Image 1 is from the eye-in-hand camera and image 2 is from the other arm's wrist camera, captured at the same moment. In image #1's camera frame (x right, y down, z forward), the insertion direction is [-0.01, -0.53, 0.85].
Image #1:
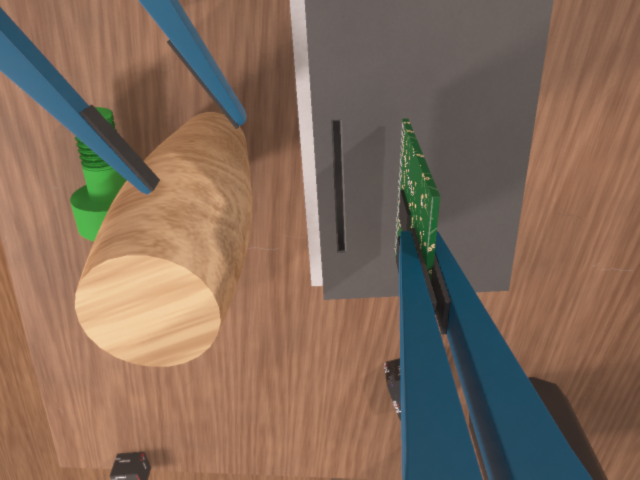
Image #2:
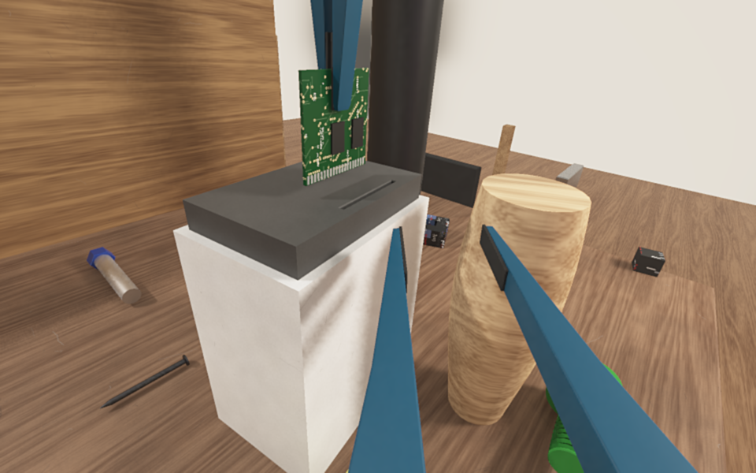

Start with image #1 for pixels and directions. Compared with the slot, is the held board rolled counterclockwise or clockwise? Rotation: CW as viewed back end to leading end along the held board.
Clockwise
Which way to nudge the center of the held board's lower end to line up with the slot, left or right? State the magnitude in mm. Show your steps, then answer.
Leading end at (400, 190), slot at (339, 190)
Gap along the axis ≈ 5.6 mm
Pushed straight in, it lands at (398, 181)
Its miss has a component of 59.6 px right
Scale that way ≈ 3.51 px/mm
Offset = 59.6 / 3.51 = 17.0 mm
So: 17.0 mm left
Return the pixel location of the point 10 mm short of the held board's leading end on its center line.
(405, 207)
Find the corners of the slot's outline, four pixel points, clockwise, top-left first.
(332, 121), (340, 120), (345, 251), (338, 251)
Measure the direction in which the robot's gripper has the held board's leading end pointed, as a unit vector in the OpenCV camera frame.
[-0.01, -0.53, 0.85]
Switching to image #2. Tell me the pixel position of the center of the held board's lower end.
(337, 173)
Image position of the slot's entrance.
(370, 193)
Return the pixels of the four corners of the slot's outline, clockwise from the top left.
(339, 207), (391, 180), (395, 181), (343, 208)
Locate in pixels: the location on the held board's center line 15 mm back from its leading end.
(337, 140)
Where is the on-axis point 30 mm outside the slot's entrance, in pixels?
(373, 123)
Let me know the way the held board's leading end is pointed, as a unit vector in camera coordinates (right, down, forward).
[-0.06, 0.88, 0.47]
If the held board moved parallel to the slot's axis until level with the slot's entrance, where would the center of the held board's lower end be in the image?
(337, 185)
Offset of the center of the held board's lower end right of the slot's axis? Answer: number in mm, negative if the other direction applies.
-15.0
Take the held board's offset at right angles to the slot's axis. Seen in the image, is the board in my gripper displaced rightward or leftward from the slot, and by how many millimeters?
Leftward, 15.0 mm
